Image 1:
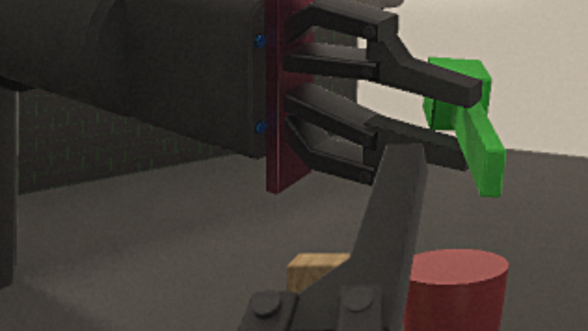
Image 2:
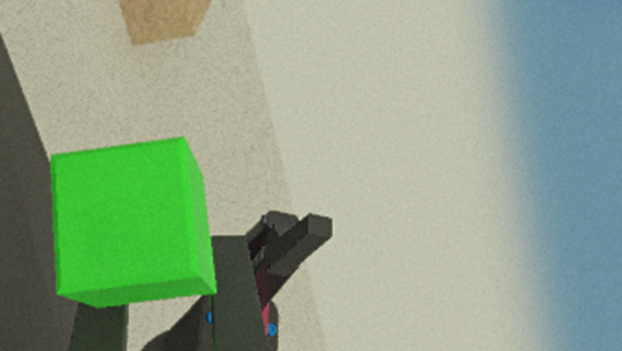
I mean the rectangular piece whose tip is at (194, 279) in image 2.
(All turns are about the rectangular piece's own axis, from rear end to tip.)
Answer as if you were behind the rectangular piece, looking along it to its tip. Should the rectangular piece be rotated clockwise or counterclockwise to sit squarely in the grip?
clockwise
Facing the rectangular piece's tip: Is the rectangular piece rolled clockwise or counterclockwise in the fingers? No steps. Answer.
clockwise
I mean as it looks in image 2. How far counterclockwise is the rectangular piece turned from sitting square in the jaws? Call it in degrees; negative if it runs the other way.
+4
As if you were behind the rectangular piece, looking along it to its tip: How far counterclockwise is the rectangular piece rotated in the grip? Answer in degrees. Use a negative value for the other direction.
+4
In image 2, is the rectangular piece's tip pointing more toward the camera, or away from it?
away
